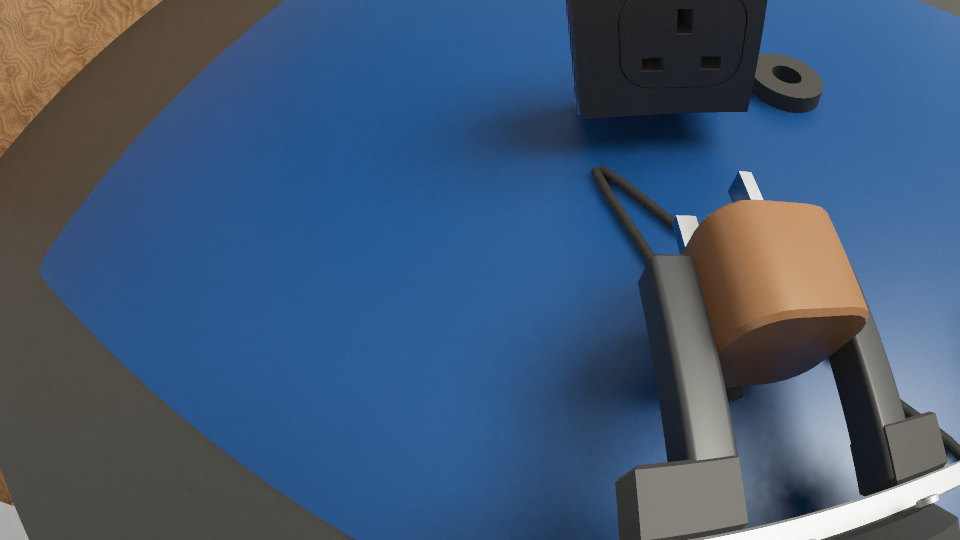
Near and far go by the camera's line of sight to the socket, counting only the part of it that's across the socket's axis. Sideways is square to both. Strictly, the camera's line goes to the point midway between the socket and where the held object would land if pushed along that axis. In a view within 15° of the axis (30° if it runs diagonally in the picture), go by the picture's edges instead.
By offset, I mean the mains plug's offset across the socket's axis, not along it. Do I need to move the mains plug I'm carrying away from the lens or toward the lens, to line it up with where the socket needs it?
I need to move it toward the lens.

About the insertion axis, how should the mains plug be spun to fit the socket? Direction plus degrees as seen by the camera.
CCW 11°

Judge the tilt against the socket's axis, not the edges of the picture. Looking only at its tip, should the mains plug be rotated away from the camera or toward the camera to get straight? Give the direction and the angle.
Away from the camera, 2°

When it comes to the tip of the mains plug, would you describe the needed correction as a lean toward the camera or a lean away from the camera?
Away

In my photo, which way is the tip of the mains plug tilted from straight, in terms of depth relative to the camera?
Toward the camera

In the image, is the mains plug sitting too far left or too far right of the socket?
Left

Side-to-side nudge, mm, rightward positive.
7.0 mm

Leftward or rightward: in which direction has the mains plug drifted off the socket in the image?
Leftward

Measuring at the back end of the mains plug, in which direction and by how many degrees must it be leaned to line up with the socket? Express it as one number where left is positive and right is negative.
+2°

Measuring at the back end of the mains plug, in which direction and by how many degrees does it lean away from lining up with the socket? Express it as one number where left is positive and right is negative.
-2°

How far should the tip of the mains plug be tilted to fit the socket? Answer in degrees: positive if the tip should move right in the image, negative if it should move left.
+2°
